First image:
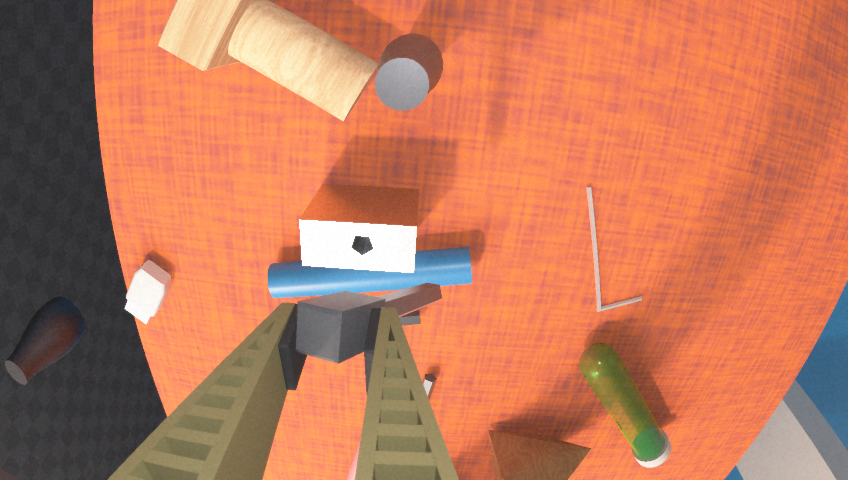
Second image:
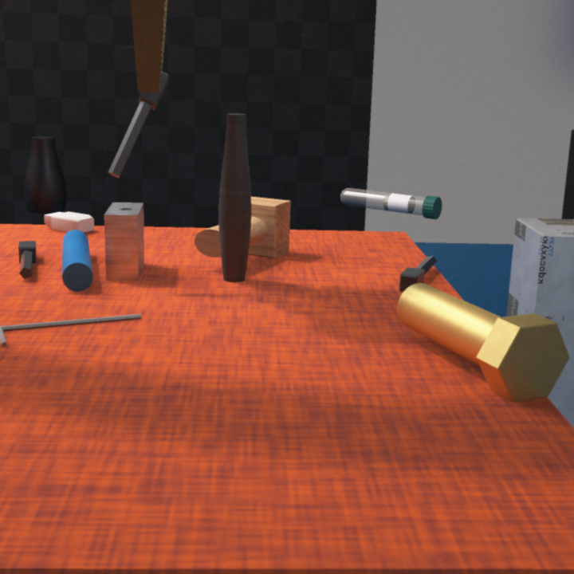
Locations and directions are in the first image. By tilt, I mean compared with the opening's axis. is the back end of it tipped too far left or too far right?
left
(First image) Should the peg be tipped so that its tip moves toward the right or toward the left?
Its tip should move toward the left.
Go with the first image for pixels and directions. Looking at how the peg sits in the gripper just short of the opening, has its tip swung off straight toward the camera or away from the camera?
Its tip has swung 22° away from the camera.
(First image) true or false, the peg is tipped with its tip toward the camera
false
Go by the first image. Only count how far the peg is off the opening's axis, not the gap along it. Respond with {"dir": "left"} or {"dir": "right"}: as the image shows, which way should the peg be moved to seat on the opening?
{"dir": "left"}
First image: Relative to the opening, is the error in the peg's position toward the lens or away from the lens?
Away from the lens
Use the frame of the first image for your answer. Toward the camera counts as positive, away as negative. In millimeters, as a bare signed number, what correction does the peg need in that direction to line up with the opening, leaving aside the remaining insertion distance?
1
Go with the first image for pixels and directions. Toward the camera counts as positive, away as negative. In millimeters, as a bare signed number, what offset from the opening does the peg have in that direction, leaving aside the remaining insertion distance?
-1
